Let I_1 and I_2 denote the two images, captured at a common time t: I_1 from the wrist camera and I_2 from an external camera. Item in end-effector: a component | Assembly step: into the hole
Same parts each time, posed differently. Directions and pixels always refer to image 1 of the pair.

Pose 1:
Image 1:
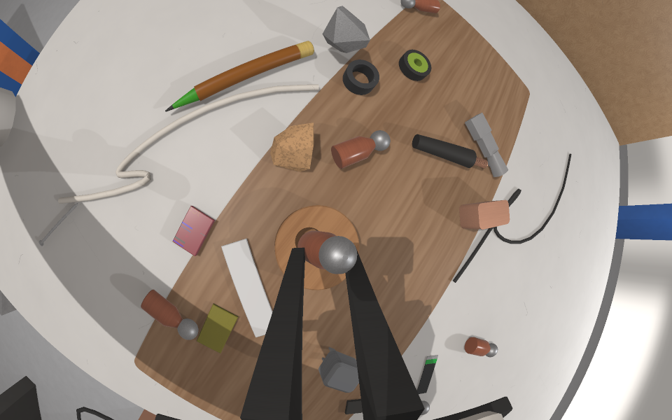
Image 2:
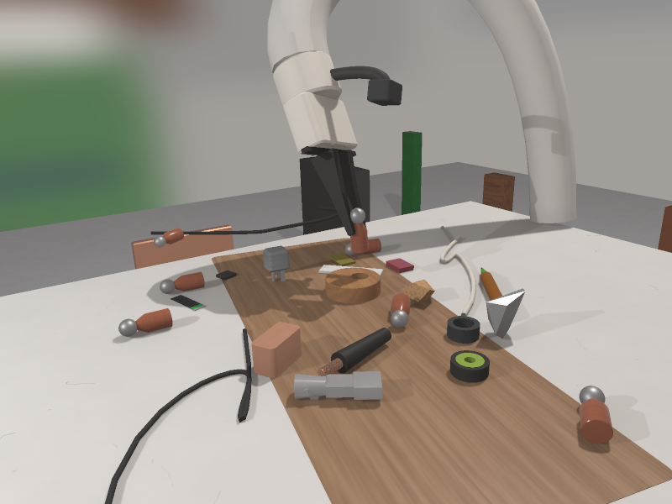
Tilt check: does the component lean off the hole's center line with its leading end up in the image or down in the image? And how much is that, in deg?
down, 1°
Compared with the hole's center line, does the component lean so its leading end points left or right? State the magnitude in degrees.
left, 7°
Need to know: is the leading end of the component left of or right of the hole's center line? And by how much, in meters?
left, 0.0021 m
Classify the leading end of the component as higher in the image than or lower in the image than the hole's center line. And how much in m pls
lower, 0.0003 m
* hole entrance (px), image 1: (309, 241)

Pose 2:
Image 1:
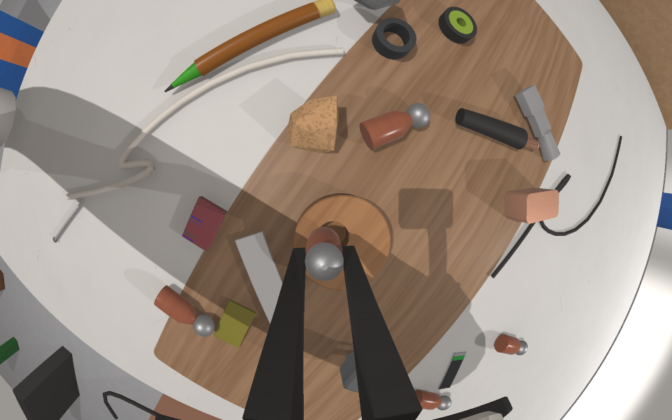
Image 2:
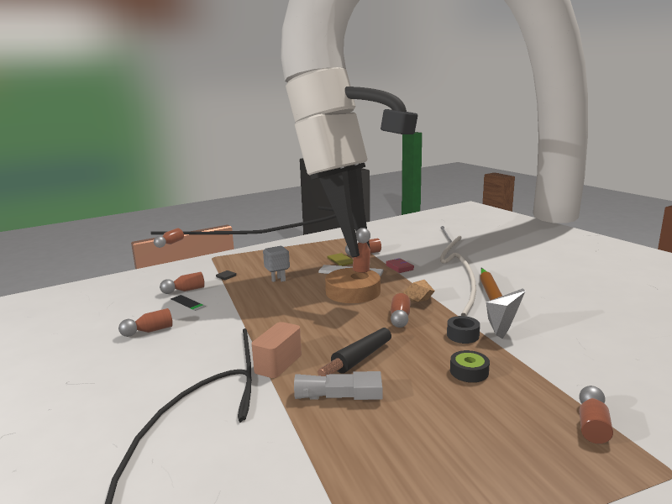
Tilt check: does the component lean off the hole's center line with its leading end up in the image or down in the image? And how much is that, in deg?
down, 2°
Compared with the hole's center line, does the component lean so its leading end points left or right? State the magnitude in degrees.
right, 3°
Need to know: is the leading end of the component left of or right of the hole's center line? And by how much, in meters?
left, 0.0066 m
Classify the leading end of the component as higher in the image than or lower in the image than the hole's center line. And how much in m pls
lower, 0.0019 m
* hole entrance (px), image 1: (332, 237)

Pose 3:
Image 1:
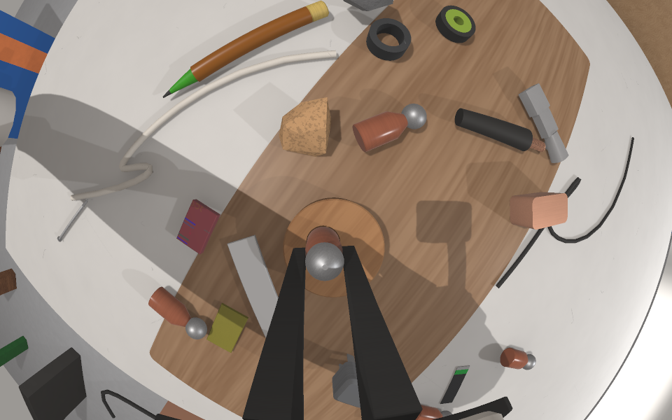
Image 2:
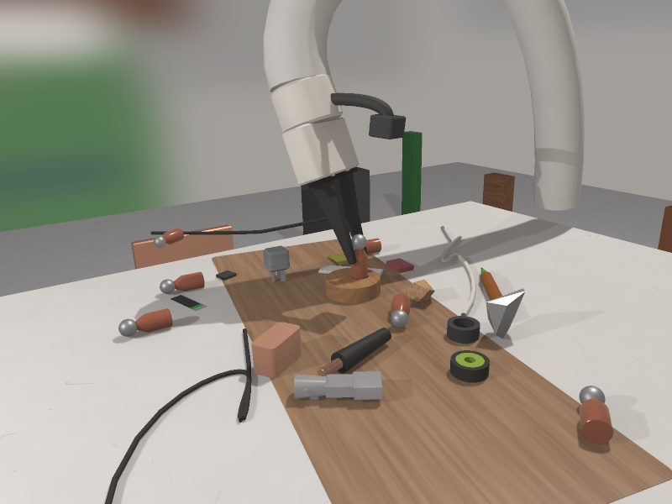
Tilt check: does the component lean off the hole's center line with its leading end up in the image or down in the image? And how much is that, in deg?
0°
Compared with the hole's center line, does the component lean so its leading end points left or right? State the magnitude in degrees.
left, 1°
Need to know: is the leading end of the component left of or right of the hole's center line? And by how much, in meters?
0.0000 m
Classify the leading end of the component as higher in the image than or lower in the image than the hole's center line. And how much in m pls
lower, 0.0001 m
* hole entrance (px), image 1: (323, 242)

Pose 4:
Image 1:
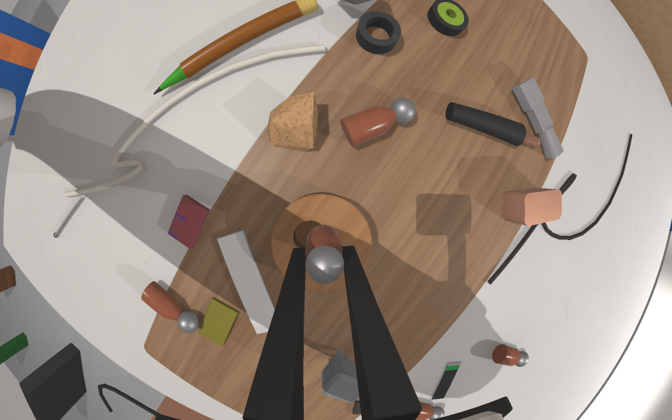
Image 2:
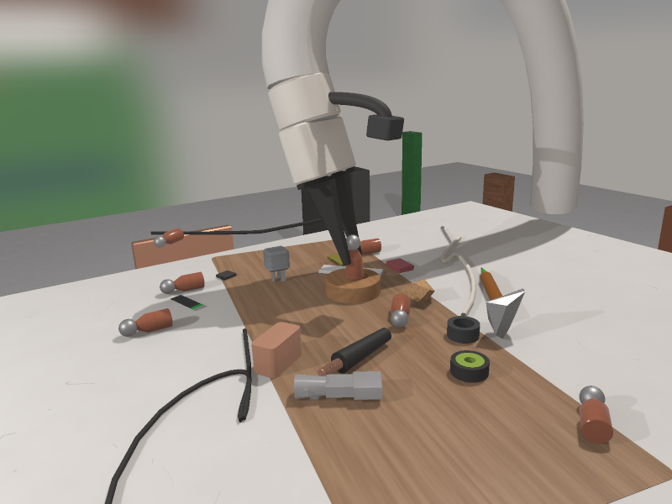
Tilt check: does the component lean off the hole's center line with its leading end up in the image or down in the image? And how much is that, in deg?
up, 2°
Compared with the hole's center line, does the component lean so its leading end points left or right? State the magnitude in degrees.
0°
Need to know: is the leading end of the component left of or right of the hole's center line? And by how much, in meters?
right, 0.0084 m
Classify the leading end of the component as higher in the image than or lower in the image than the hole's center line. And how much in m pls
lower, 0.0019 m
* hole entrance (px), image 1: (310, 237)

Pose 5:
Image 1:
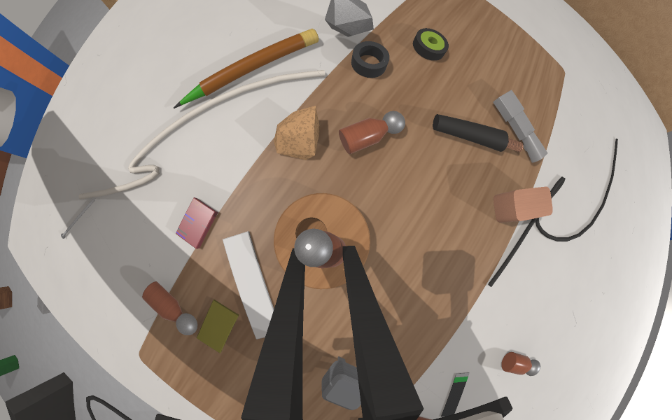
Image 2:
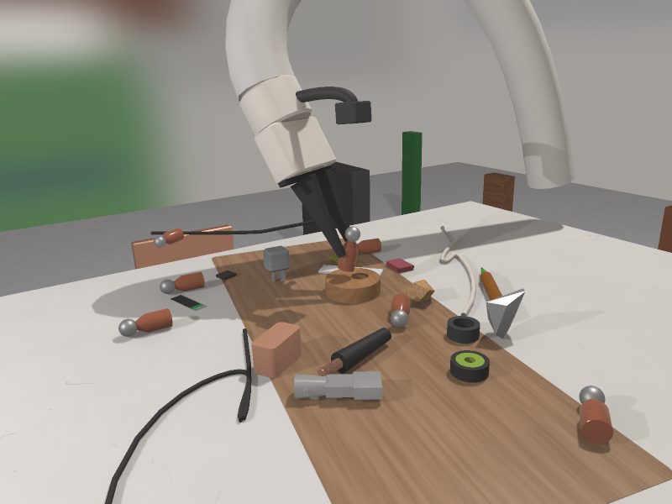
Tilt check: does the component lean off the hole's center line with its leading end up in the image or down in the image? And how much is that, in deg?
down, 6°
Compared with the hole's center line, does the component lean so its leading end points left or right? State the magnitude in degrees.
right, 13°
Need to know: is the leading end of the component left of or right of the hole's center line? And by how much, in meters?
right, 0.0132 m
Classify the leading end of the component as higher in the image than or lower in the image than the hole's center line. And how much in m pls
lower, 0.0116 m
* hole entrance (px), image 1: (311, 233)

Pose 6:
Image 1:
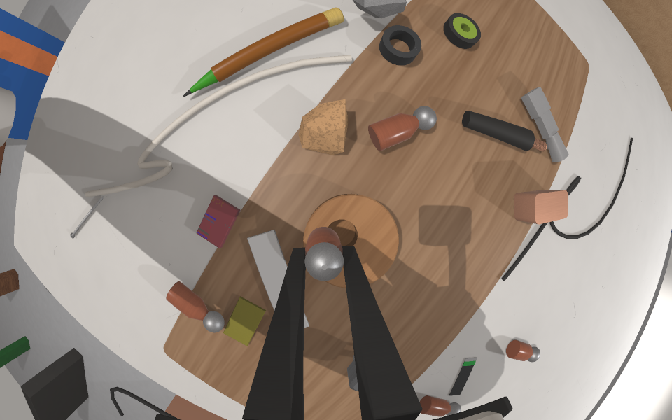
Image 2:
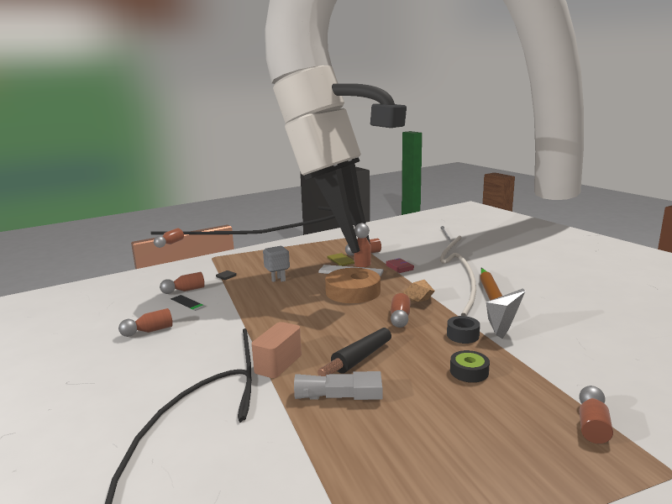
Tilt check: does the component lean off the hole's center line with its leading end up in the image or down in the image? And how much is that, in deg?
up, 1°
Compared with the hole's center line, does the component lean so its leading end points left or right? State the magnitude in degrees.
0°
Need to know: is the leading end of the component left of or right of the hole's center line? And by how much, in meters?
left, 0.0126 m
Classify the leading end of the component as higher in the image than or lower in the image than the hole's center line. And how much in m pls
lower, 0.0028 m
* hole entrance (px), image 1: (341, 235)
